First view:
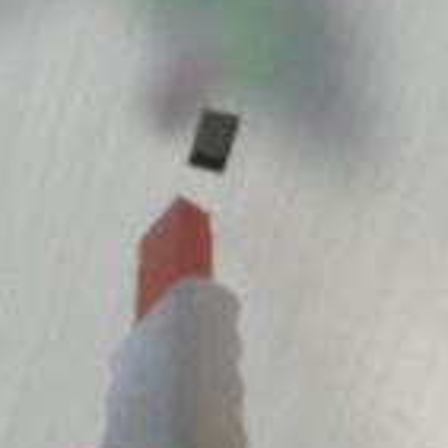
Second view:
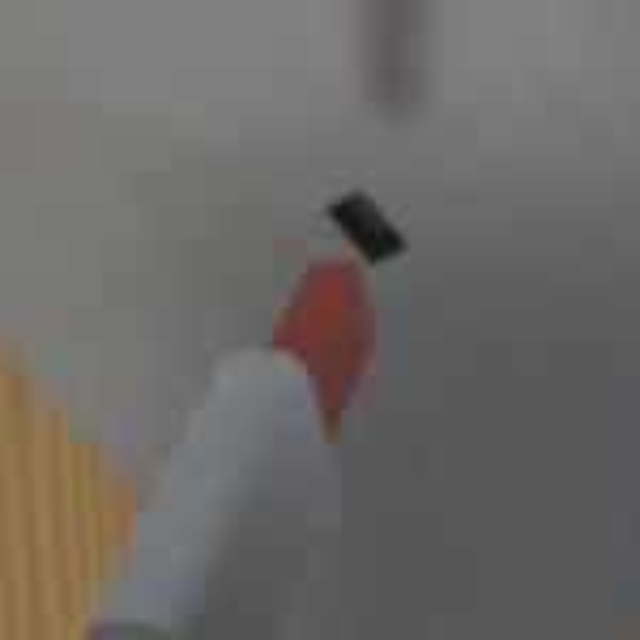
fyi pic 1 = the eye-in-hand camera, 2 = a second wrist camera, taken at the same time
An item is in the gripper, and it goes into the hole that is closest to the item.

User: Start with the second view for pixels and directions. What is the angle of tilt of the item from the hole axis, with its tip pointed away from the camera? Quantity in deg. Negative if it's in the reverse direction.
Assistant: 4

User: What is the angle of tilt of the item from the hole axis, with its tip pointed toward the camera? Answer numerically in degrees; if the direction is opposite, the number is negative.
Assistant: -4

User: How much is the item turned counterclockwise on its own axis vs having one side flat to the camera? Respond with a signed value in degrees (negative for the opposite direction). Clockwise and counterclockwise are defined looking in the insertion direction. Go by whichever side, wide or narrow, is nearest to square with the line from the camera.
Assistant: 35

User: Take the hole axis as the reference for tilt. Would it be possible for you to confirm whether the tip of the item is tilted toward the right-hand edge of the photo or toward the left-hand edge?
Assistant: It is tilted toward the right-hand edge.

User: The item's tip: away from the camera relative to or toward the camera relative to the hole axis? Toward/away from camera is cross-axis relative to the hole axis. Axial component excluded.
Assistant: Toward

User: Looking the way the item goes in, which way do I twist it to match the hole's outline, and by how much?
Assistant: Counterclockwise, 21°

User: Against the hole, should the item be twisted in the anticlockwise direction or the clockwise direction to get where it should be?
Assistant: anticlockwise
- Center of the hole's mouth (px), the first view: (213,141)
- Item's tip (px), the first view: (175,225)
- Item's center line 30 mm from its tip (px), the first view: (171,424)
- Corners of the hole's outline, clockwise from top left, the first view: (204,108), (240,117), (223,174), (187,165)
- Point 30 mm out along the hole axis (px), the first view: (217,261)
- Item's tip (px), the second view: (344,296)
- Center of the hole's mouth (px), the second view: (366,228)
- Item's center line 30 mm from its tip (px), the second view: (232,541)
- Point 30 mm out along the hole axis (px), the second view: (315,459)
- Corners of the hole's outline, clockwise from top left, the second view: (324,209), (362,190), (408,247), (370,265)
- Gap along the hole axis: 16.3 mm
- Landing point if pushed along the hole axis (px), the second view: (370,183)
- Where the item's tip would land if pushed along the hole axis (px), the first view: (177,164)
